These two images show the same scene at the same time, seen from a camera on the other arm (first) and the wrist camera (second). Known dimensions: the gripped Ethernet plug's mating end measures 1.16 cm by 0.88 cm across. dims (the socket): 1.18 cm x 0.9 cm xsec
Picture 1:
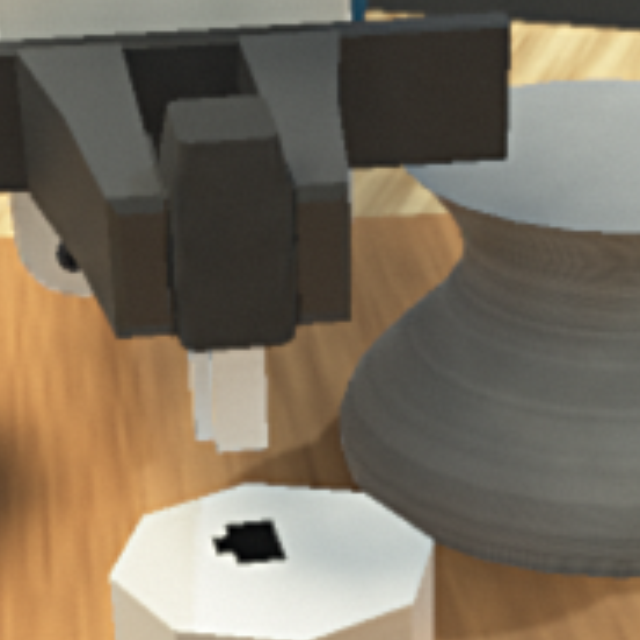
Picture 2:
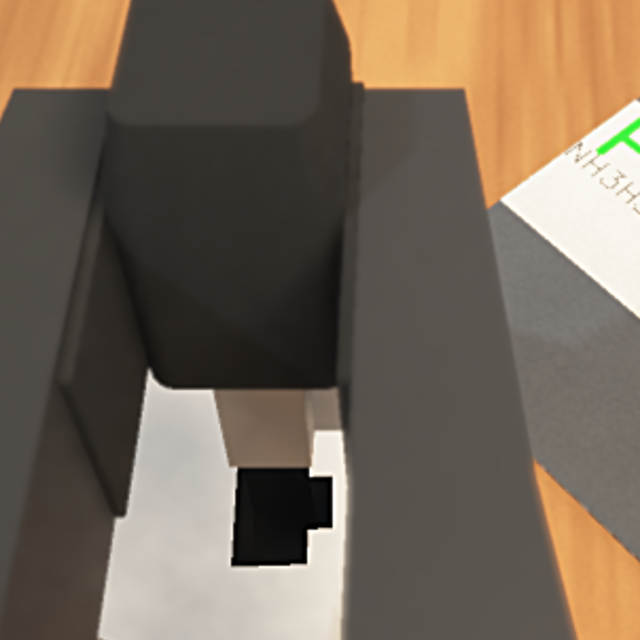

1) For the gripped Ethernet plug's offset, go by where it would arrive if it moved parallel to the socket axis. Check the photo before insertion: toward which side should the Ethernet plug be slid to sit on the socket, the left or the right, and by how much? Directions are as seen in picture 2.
The left, 1.9 mm

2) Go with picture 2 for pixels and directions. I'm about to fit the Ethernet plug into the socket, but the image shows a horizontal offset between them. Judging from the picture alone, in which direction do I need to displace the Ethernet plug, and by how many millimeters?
Left, 1.9 mm.

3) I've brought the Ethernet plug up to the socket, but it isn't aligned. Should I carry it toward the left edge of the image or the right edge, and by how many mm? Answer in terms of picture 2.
The left edge, 1.9 mm

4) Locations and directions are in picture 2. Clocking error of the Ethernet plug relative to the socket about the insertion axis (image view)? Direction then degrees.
CW 2 deg

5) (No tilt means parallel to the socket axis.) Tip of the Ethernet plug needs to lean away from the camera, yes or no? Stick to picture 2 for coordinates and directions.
Yes

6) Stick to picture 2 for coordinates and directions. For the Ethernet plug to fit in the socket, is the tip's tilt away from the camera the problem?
No

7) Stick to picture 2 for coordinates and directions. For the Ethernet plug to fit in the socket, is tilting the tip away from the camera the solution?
Yes
